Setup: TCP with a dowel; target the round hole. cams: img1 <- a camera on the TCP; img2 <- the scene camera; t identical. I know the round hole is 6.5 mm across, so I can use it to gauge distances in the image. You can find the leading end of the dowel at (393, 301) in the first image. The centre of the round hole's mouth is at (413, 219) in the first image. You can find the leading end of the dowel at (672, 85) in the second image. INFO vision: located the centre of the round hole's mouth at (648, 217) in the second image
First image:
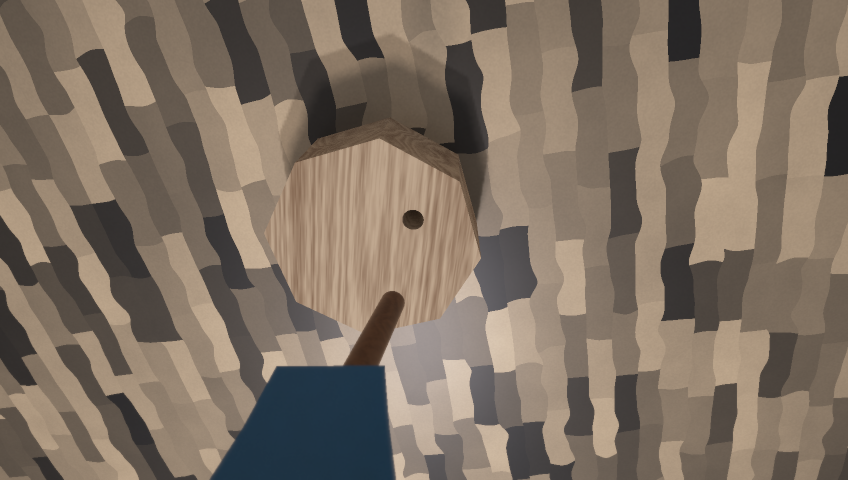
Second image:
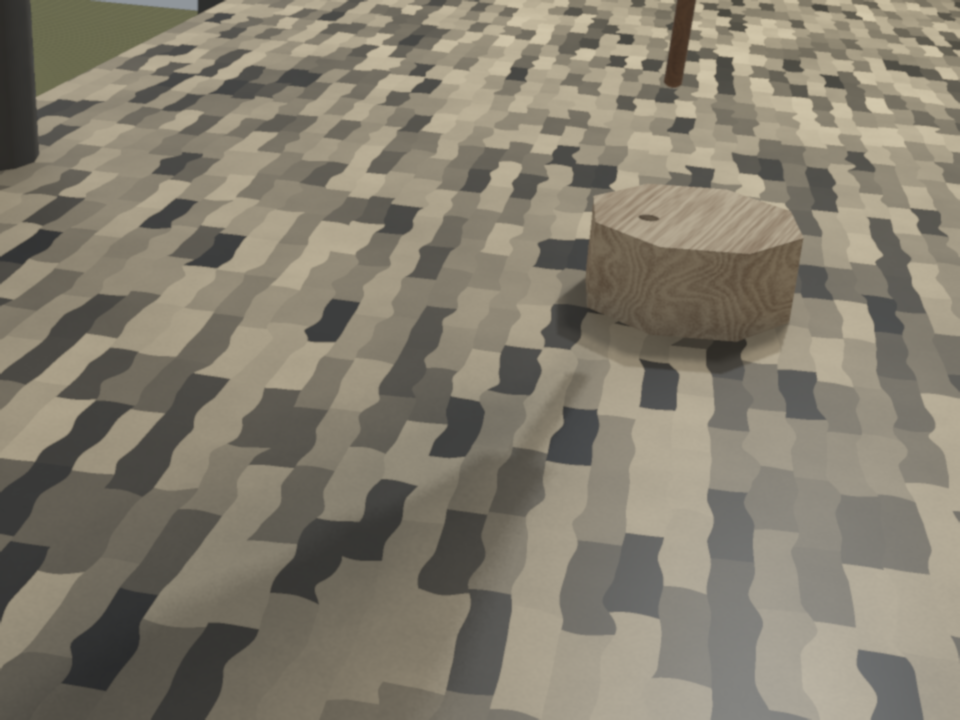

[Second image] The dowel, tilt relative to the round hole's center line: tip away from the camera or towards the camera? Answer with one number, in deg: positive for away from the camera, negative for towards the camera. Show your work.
If it were straight, the dowel would be seen about 78° from end-on
It's seen about 66° from end-on
Its tail end leans 78 - 66 = 12° towards the camera, so its tip points away from the camera
Final answer: 12
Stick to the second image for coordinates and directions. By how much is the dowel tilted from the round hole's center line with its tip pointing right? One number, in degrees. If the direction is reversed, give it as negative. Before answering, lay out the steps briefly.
Tip at (672, 85)
20 mm back along its center line: (683, 21)
If it were straight, that would be at (680, 16)
The difference has a component of 2.9 px right
At about 3.48 px/mm, that's 2.9 / 3.48 = 0.8 mm
Its tail end leans asin(0.8 / 20) = 2° that way, so its tip points left
Final answer: -2
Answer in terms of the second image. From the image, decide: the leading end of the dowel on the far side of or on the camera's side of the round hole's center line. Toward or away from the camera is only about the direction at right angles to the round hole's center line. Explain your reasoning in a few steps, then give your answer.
The second image: tip at (672, 85), round hole at (648, 217)
The first image: tip at (393, 301), round hole at (413, 219)
Let g be the gap along the axis, d the offset away from the second image's camera, and s the offset to the right in the second image
s ≈ 2.3 mm
In the second image it looks 39.6 mm out along the axis: 0.95 g + 0.31 d = 39.6
In the first image it looks 19.2 mm out along the axis: 0.4 g + 0.86 d + 0.32 s = 19.2
Solving: g = 40.9 mm, d = 2.5 mm
Final answer: far side
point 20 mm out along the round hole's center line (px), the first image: (407, 249)
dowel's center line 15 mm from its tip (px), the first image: (379, 328)
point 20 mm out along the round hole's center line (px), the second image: (656, 154)
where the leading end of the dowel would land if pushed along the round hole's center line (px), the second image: (656, 216)
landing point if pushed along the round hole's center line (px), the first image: (407, 227)
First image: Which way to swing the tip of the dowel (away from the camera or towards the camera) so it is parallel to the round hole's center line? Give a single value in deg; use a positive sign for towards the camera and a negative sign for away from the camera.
10
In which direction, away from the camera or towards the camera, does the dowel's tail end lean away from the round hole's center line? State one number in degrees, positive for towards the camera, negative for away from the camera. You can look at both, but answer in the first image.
10
